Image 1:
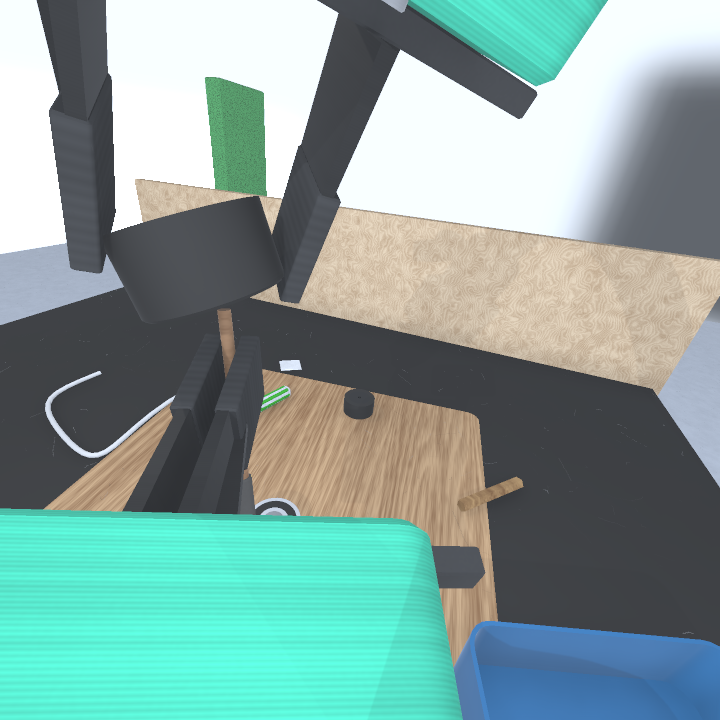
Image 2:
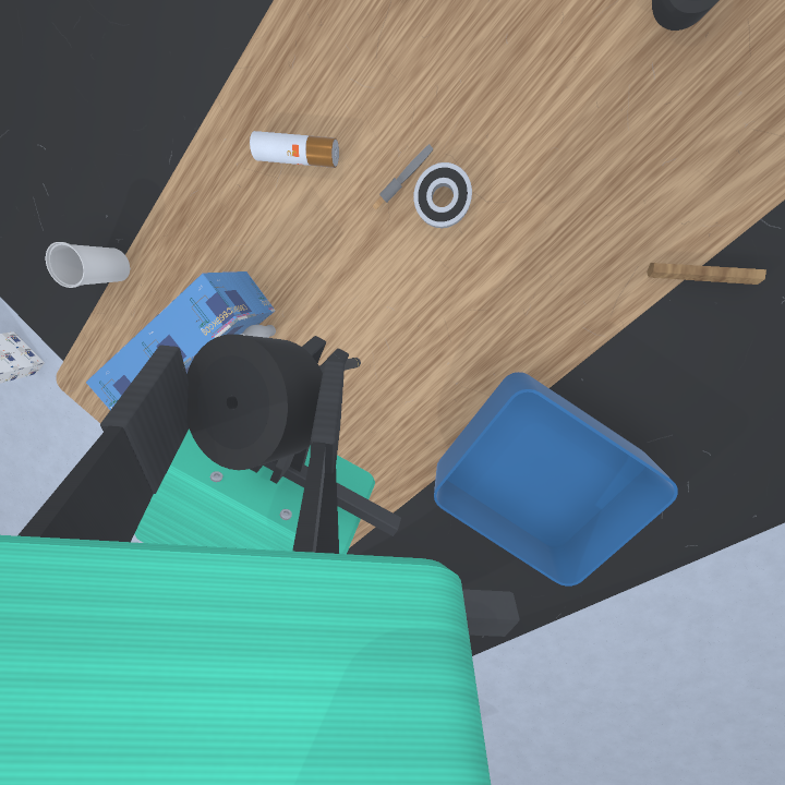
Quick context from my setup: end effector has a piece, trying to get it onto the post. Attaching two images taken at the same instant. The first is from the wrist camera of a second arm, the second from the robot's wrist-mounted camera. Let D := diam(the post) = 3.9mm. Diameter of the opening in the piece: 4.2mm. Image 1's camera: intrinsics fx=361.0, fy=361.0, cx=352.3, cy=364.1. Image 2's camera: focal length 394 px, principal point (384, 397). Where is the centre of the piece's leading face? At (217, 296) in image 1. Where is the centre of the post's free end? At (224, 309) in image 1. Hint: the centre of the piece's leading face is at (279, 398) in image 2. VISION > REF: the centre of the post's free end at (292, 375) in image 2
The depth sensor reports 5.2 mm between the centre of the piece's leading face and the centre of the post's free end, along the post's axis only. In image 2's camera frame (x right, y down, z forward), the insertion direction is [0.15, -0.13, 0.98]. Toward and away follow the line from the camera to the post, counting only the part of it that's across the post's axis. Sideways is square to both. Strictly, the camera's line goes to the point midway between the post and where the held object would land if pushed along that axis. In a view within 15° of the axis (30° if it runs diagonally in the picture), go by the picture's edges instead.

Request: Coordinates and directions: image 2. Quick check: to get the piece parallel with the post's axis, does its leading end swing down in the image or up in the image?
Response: up
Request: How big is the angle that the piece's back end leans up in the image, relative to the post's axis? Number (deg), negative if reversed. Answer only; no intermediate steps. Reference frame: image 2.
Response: 7
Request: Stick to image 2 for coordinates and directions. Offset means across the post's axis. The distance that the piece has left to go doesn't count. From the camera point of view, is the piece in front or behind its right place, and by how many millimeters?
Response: Behind, 4.8 mm
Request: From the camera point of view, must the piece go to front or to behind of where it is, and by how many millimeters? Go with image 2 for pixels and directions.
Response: To front, 4.8 mm
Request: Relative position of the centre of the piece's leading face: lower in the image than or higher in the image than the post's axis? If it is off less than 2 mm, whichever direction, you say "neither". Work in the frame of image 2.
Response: lower
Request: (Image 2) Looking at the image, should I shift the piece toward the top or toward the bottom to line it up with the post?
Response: Shift it toward the top of the image.
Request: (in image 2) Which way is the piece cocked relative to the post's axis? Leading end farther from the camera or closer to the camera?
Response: closer
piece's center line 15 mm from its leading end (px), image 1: (193, 241)
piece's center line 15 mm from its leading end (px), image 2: (246, 401)
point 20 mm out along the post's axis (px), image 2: (267, 380)
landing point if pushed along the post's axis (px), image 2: (285, 396)
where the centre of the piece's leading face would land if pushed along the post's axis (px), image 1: (219, 315)
